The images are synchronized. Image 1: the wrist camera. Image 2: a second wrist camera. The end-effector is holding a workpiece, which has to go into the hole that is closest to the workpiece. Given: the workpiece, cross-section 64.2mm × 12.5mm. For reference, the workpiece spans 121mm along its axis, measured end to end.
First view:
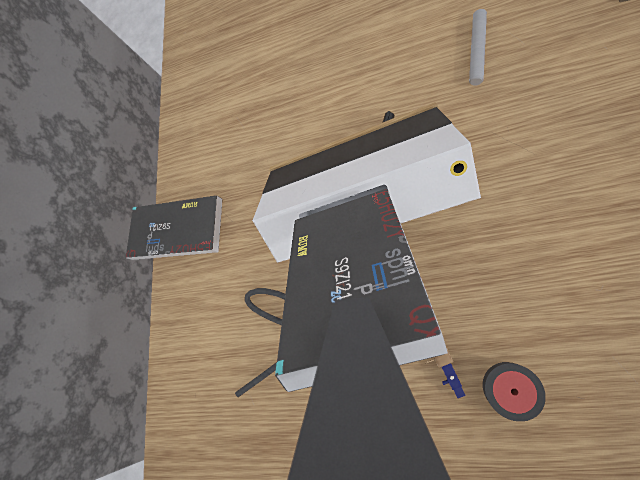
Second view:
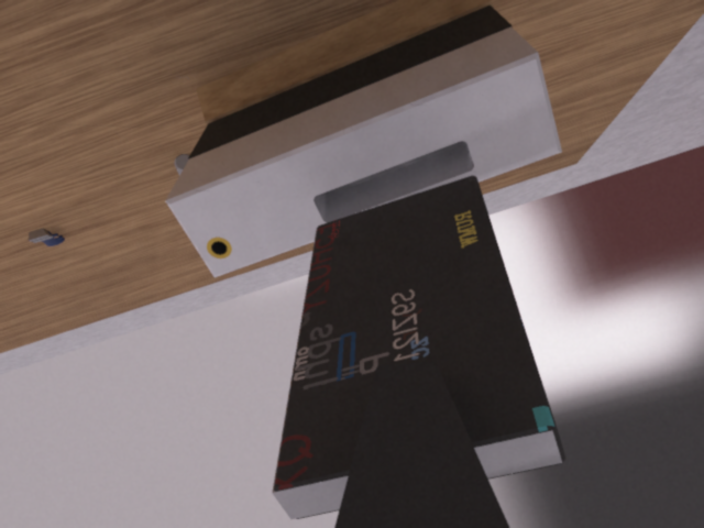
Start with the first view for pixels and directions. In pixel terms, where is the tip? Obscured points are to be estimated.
(342, 212)
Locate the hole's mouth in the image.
(343, 207)
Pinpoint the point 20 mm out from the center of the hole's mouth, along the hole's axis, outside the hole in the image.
(344, 222)
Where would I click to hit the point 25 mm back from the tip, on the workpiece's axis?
(344, 232)
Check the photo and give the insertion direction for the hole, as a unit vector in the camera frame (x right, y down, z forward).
[0.04, -0.55, 0.84]
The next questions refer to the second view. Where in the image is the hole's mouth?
(392, 183)
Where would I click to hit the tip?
(398, 214)
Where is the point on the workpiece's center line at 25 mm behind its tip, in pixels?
(400, 248)
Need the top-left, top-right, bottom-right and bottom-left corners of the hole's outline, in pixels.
(311, 197), (465, 139), (475, 169), (325, 224)
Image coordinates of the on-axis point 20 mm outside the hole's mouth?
(395, 206)
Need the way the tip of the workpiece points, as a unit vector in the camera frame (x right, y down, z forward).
[0.03, -0.55, 0.84]
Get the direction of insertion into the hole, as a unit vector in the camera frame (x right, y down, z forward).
[0.00, -0.54, 0.84]
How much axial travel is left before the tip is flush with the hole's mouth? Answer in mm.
16 mm
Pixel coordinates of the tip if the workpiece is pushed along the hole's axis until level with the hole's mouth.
(395, 195)
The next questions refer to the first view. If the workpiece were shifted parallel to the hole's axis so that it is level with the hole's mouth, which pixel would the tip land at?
(342, 200)
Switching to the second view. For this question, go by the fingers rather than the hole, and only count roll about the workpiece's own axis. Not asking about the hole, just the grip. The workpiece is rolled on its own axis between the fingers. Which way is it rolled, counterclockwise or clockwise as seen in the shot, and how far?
Counterclockwise, 15°
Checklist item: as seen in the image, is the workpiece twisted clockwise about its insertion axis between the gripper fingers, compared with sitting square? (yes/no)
No
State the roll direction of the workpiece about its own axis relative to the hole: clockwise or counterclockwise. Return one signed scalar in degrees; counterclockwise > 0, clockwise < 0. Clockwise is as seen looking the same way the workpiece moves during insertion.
-1
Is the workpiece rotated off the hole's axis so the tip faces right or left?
right
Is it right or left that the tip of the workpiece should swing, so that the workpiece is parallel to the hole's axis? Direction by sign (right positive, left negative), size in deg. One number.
-2
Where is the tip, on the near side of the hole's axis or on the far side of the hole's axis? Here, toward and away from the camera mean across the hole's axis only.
far side
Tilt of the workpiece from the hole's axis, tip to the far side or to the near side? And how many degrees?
0°
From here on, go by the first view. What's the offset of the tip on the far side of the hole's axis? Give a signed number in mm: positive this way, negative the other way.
-5
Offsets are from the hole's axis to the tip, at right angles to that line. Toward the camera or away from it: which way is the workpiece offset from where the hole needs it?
Toward
